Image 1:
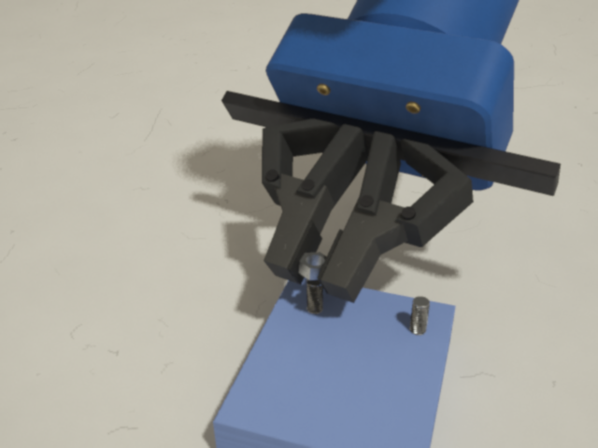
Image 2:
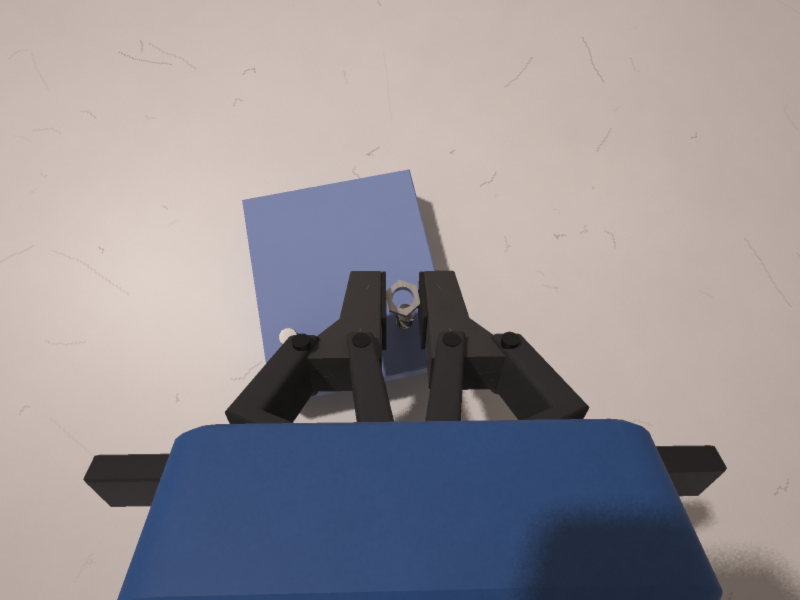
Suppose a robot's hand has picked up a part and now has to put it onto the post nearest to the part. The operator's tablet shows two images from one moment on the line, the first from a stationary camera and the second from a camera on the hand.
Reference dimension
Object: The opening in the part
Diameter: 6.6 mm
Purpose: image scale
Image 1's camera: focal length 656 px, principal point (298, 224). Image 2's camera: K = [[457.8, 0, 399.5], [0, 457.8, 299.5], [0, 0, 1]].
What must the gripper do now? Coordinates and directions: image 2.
Tilt the part's tail end 5° up in the image, pivoting on its bottom. Move the part 1.1 mm right and 2.3 mm down in the image. Then slide it straight on.
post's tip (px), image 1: (314, 280)
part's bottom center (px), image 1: (314, 272)
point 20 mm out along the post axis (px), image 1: (314, 235)
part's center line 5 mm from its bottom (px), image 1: (315, 260)
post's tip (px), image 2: (405, 312)
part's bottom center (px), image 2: (402, 300)
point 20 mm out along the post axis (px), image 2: (408, 295)
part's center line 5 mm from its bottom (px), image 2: (402, 297)
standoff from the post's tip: 5.9 mm
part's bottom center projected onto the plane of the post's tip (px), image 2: (402, 305)
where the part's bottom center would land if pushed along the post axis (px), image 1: (314, 285)
